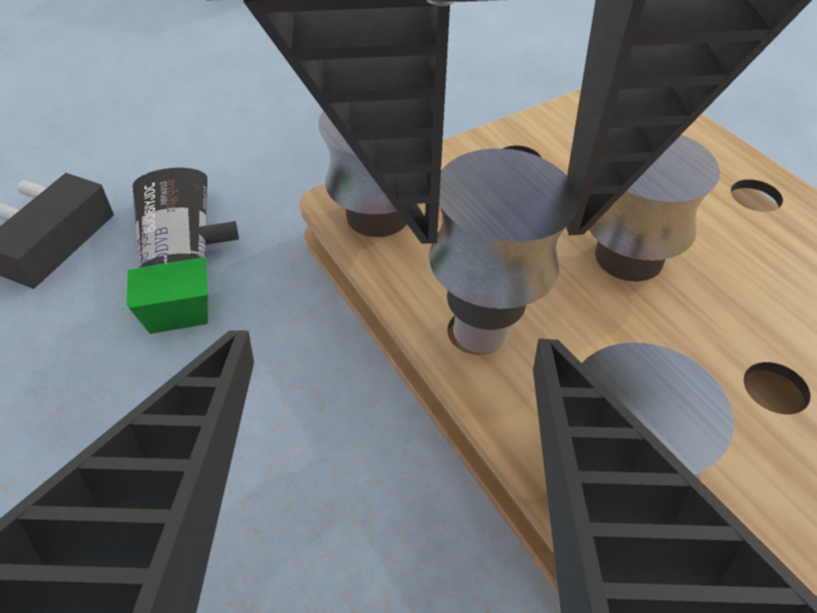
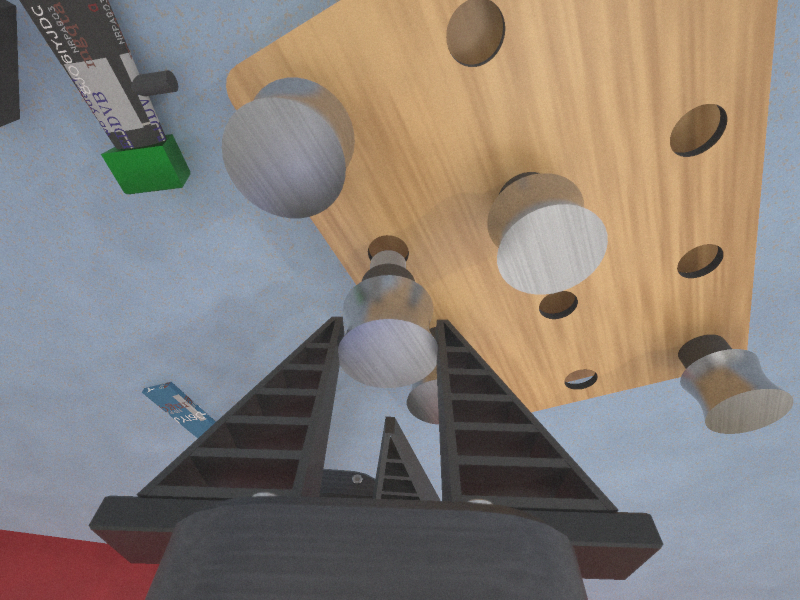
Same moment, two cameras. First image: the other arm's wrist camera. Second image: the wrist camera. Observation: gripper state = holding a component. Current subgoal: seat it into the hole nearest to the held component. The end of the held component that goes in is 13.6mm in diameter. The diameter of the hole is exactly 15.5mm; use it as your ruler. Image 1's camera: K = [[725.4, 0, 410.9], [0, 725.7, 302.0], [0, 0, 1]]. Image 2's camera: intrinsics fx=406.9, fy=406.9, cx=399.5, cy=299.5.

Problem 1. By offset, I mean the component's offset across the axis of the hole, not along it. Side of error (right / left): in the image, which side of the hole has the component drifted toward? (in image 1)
Right
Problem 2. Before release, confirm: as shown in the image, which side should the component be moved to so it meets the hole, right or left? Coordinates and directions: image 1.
Left
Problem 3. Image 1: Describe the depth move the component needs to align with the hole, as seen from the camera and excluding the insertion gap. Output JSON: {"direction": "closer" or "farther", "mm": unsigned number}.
{"direction": "farther", "mm": 3.1}
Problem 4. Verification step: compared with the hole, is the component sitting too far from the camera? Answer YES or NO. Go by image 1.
NO
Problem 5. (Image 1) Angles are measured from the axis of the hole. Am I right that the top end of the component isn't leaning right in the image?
No
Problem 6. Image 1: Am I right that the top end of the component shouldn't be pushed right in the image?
Yes
